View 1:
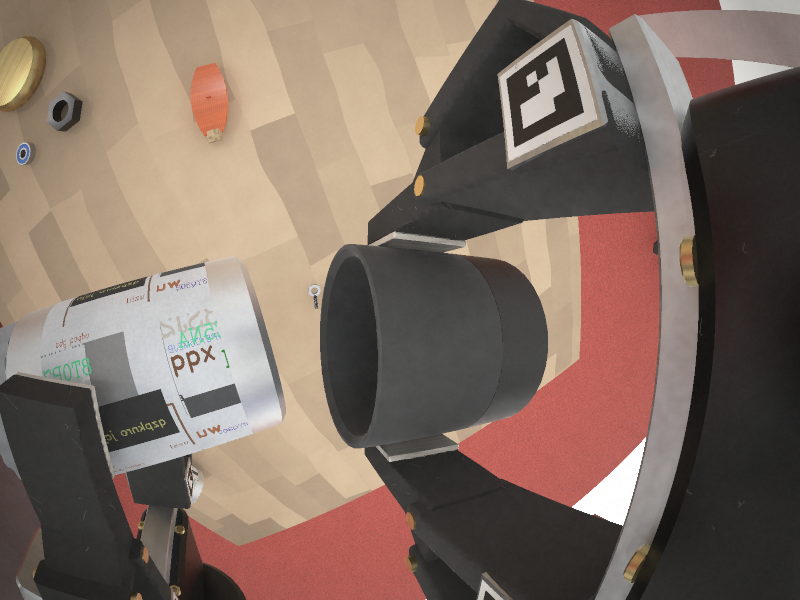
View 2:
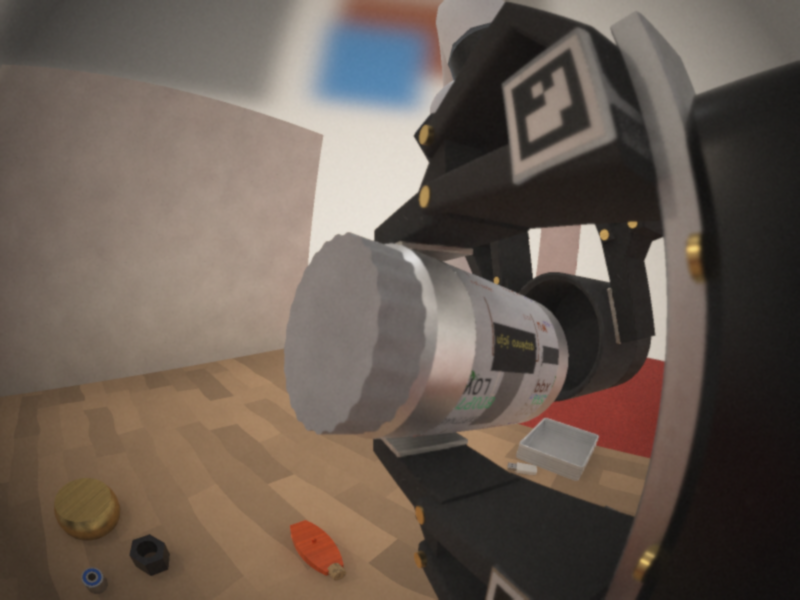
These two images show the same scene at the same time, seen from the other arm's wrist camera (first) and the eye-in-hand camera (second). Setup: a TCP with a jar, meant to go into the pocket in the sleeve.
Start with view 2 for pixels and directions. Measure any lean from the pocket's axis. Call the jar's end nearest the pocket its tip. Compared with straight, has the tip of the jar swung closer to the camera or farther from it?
farther

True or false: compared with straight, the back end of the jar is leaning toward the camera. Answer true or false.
true

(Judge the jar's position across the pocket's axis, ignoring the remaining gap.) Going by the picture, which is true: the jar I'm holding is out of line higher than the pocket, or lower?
lower

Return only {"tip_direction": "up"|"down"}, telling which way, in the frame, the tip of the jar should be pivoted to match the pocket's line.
{"tip_direction": "up"}

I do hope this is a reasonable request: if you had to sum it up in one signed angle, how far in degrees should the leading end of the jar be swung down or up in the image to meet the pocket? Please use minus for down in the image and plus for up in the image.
+6.8°

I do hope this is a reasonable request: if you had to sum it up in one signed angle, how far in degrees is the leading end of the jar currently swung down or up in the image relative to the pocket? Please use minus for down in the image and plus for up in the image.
-6.8°
